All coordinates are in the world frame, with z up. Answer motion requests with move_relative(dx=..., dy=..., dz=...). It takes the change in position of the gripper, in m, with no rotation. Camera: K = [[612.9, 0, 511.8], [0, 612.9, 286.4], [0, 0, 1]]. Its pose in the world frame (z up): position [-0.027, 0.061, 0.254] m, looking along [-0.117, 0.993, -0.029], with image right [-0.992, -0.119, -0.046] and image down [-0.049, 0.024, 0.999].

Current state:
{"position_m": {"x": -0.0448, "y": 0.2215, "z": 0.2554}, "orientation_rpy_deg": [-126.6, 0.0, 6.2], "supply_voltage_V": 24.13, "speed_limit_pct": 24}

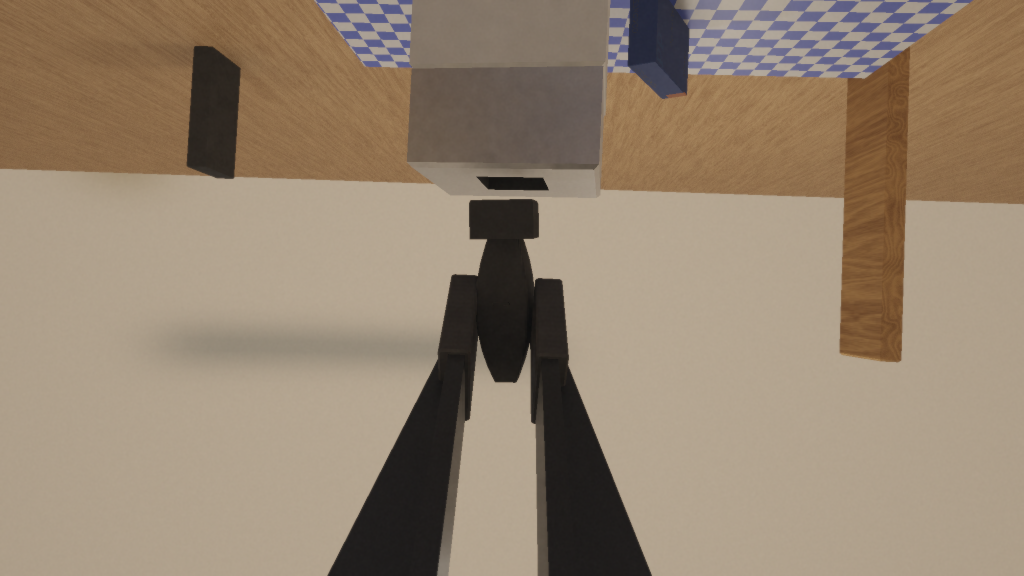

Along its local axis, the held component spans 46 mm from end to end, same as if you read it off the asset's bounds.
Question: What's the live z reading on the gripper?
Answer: 0.2554

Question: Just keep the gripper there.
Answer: move_relative(dx=0.0000, dy=0.0000, dz=0.0000)
